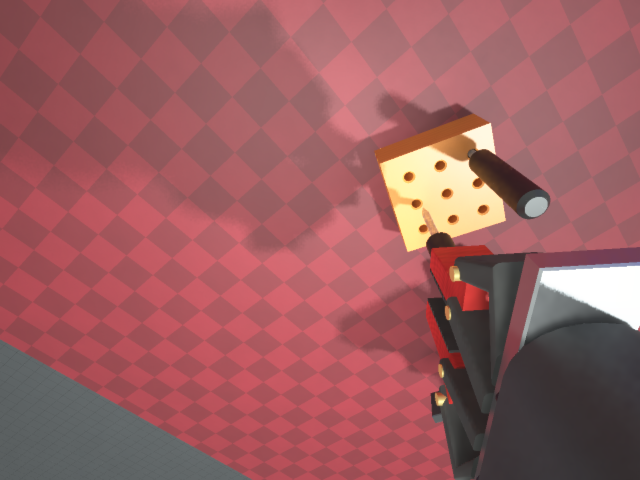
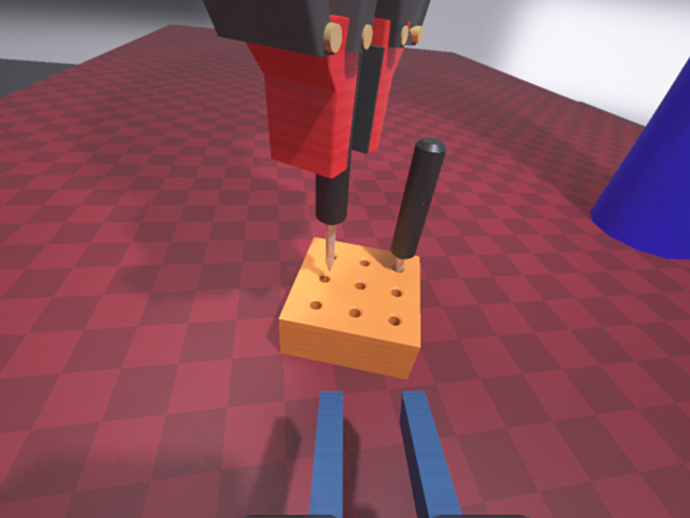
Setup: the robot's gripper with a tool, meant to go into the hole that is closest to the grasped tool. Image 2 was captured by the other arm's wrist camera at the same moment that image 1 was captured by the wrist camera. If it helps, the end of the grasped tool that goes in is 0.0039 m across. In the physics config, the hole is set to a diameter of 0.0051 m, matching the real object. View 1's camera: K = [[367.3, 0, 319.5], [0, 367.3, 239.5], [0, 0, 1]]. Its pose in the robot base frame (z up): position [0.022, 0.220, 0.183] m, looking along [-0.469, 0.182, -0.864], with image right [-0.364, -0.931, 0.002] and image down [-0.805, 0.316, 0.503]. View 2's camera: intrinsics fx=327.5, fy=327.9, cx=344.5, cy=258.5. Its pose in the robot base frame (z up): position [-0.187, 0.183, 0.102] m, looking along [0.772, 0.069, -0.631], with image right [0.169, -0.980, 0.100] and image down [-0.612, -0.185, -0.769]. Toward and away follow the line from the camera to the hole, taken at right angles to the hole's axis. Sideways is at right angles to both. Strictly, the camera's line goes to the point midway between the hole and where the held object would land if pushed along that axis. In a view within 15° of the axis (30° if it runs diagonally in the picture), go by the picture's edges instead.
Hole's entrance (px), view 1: (416, 204)
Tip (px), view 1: (423, 208)
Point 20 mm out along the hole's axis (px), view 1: (425, 220)
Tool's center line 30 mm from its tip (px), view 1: (438, 240)
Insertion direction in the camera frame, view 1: [0.00, -0.50, 0.86]
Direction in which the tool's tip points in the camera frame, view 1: [-0.01, -0.59, 0.81]
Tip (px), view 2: (329, 271)
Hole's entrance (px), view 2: (324, 277)
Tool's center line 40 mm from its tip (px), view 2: (331, 196)
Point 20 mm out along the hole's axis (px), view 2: (327, 243)
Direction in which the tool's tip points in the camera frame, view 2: [-0.06, 0.71, 0.70]
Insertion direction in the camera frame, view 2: [-0.10, 0.77, 0.63]
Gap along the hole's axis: 0.0052 m
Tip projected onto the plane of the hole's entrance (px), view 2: (328, 279)
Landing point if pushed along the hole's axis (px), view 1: (420, 204)
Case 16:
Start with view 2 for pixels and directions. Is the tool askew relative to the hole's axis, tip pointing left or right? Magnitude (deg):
Right, 2°
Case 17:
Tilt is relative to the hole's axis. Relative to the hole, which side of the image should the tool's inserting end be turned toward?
Left
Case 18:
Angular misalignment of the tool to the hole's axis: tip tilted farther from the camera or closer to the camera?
Farther
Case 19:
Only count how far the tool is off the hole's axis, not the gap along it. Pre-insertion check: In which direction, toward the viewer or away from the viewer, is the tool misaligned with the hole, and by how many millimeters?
Toward the viewer, 1.0 mm
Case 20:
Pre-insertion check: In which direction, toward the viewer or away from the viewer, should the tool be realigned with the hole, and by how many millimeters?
Away from the viewer, 1.0 mm
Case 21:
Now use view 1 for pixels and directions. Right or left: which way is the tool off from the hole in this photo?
It's off to the right.
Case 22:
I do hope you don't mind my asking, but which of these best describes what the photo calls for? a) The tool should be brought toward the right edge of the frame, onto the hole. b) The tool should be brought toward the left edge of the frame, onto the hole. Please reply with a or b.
b
